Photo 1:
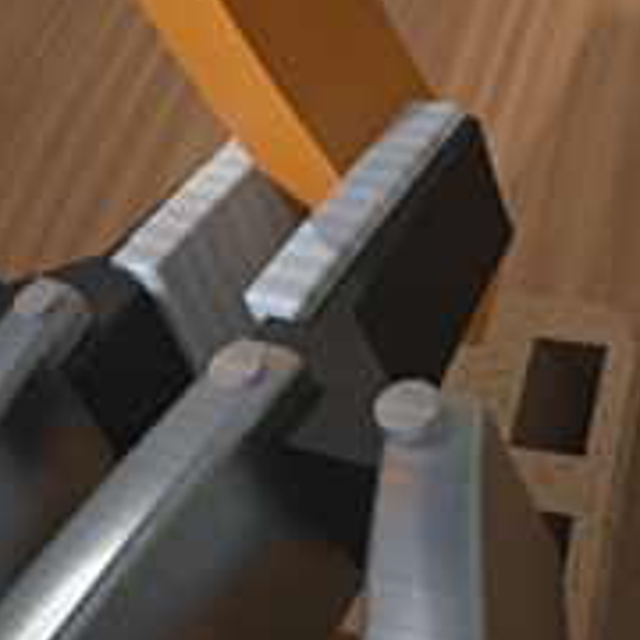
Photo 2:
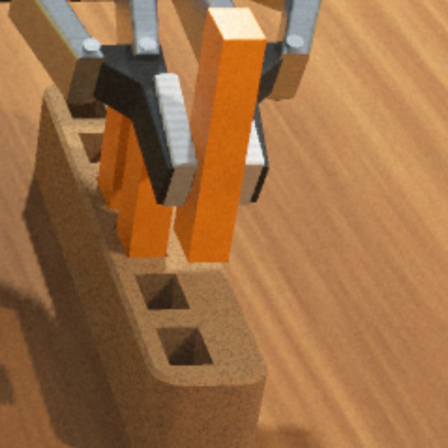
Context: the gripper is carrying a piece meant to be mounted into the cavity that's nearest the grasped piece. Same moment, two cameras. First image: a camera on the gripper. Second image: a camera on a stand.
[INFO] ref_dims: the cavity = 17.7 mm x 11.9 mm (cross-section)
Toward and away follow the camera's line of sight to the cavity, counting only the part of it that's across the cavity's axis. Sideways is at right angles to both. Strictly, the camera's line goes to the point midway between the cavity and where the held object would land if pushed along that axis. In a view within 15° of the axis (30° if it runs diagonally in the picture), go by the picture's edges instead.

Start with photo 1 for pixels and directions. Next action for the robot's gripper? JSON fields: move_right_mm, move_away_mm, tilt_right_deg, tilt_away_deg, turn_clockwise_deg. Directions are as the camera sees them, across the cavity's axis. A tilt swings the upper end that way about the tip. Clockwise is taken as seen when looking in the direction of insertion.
{"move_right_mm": 0.0, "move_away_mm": 0.0, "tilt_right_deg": 0, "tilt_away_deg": 0, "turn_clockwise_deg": 0}

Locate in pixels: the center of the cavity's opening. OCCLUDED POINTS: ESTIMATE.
[558, 395]

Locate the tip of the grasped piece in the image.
[460, 281]

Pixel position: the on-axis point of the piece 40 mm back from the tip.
[294, 49]

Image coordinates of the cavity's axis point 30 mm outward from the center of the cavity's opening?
[469, 291]

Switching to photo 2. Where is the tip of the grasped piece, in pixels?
[200, 245]

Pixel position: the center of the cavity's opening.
[184, 346]

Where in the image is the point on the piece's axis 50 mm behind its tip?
[227, 79]

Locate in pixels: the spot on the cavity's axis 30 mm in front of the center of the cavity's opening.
[199, 253]

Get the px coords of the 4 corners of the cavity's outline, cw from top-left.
[155, 327], [198, 326], [214, 364], [170, 365]

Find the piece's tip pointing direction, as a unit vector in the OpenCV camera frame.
[-0.01, 0.83, 0.55]

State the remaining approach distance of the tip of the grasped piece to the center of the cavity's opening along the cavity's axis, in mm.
32.4 mm

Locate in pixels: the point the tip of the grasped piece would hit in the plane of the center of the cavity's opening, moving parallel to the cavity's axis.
[184, 345]

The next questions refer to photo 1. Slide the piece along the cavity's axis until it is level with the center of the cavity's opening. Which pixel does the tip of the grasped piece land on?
[558, 395]
